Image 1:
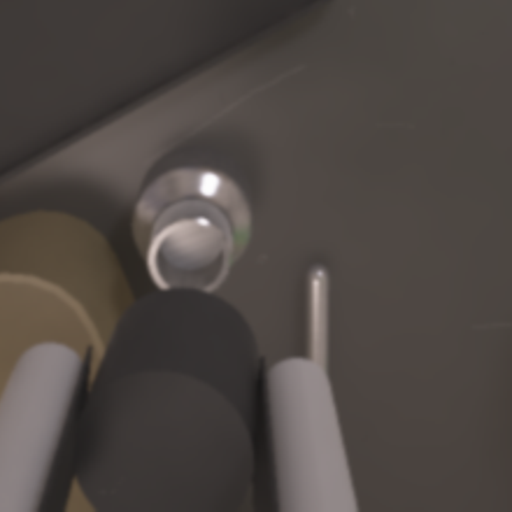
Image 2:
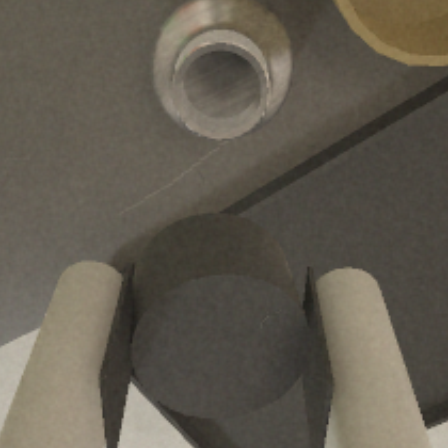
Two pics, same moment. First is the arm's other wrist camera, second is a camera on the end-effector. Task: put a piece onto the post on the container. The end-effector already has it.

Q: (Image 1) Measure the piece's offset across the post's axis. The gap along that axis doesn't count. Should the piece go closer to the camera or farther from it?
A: Farther
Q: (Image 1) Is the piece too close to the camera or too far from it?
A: Too close
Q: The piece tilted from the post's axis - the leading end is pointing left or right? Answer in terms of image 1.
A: Right
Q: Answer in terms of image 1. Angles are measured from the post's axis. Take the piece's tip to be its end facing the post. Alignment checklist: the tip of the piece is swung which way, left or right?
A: right
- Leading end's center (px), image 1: (183, 357)
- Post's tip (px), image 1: (189, 259)
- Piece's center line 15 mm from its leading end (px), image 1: (170, 418)
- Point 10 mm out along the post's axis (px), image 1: (187, 279)
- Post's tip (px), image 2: (220, 93)
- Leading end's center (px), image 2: (211, 283)
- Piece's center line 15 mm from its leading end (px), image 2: (217, 326)
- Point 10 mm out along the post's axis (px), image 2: (220, 104)
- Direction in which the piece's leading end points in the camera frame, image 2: [-0.08, -0.57, 0.82]
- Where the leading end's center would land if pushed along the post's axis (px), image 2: (217, 159)
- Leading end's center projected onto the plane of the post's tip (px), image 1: (197, 203)
